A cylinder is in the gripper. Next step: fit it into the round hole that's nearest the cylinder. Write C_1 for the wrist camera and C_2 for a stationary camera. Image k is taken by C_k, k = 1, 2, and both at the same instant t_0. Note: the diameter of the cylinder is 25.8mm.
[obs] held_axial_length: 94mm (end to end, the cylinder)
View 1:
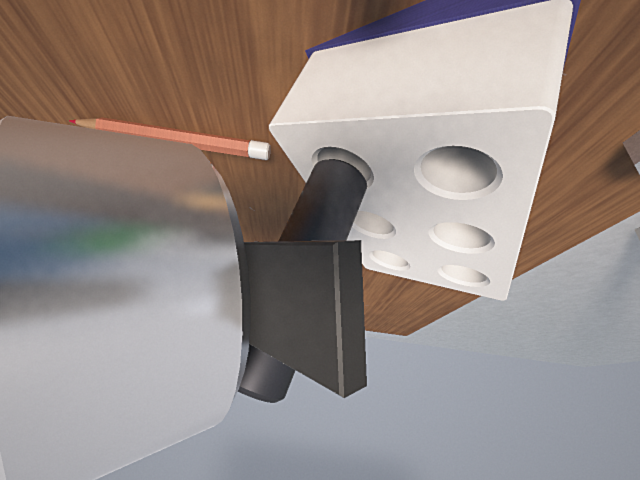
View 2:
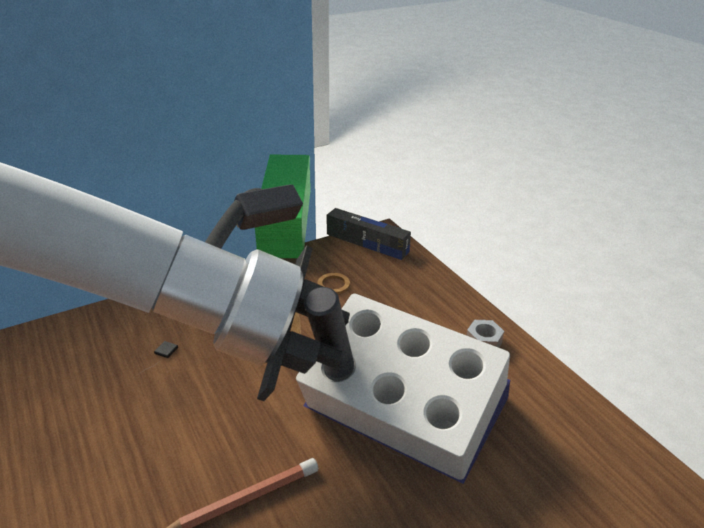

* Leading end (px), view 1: [341, 175]
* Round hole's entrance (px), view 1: [342, 170]
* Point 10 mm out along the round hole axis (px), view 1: [333, 188]
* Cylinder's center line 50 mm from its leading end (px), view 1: [297, 275]
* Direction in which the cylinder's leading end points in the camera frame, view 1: [0.37, -0.87, 0.33]
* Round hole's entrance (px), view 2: [338, 366]
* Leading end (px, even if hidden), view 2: [339, 365]
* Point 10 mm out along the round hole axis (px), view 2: [336, 360]
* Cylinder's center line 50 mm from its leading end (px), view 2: [330, 332]
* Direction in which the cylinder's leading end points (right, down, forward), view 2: [0.13, 0.64, 0.76]
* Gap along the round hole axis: 1.9 mm
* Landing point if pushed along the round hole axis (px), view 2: [339, 366]
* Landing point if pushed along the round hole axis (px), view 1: [342, 172]
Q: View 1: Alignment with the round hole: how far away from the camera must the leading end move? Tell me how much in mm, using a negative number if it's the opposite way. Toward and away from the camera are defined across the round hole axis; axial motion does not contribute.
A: -0.8
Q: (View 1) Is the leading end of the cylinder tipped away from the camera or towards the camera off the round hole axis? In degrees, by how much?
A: 0 degrees
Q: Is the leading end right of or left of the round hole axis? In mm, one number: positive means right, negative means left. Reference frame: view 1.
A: 0.7
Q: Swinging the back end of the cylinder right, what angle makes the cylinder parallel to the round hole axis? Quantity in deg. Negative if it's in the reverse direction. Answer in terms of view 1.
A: -1
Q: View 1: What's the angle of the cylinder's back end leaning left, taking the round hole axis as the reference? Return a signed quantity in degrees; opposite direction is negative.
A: -1
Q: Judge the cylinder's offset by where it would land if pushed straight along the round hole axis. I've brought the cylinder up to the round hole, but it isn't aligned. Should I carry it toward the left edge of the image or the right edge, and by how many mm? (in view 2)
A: The left edge, 0.8 mm
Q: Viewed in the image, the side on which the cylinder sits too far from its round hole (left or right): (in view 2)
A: Right
